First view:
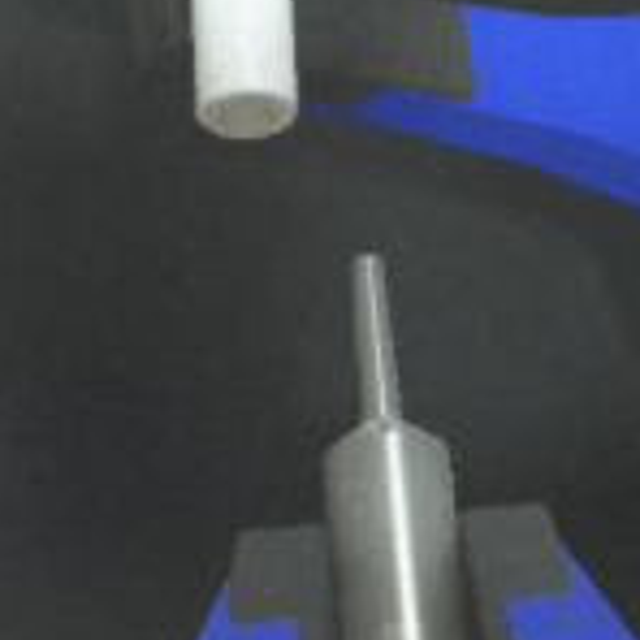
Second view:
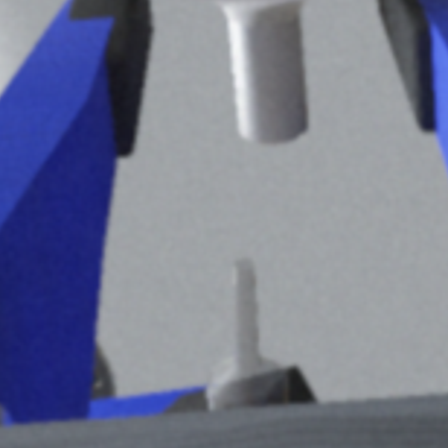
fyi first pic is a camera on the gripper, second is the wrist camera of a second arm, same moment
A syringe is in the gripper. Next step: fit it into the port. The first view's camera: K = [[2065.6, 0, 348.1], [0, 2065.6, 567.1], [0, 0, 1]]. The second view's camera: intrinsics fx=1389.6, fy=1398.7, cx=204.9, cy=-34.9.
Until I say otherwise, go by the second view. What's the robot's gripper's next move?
Tilt the syringe's back end 3.2° right, pivoting on its tip. Move the syringe 6.1 mm right and 8.7 mm to the far side. Then slide it straight in.
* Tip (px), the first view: (366, 261)
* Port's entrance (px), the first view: (247, 116)
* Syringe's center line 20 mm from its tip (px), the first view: (385, 455)
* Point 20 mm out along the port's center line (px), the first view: (257, 306)
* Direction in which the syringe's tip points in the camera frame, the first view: [-0.08, -0.94, 0.32]
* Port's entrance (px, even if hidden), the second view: (274, 129)
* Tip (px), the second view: (243, 263)
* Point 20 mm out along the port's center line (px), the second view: (285, 249)
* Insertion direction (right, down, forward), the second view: [-0.09, -0.93, -0.36]
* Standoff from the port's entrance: 16.1 mm
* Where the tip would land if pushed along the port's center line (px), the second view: (234, 163)
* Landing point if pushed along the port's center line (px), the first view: (356, 109)
